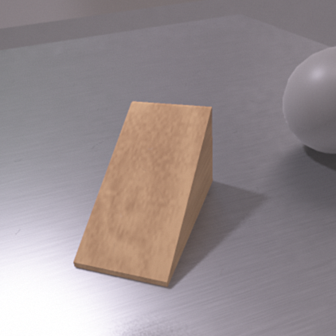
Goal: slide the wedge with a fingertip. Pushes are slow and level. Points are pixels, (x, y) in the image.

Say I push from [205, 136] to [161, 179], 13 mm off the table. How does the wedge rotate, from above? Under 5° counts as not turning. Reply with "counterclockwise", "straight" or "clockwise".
straight
